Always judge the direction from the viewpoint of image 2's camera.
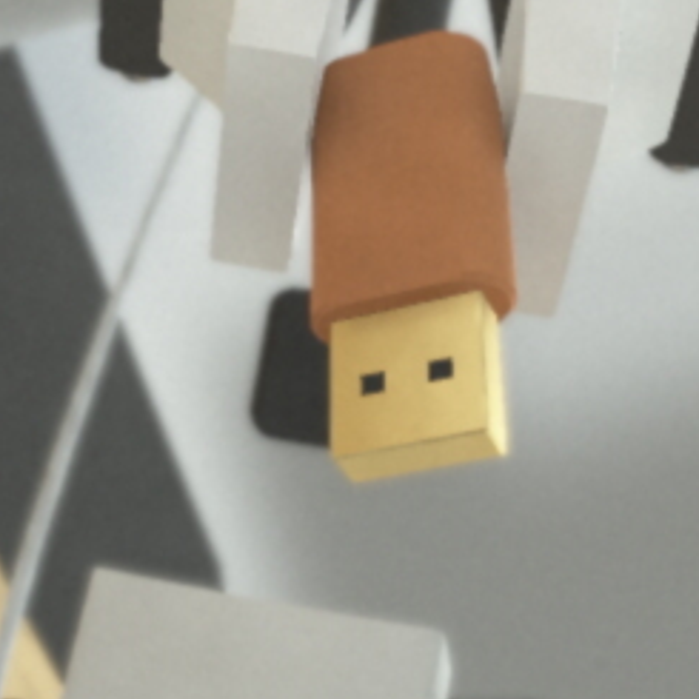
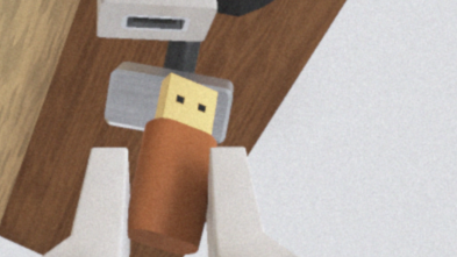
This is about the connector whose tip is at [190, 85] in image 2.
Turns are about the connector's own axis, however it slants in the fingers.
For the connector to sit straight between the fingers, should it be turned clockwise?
no
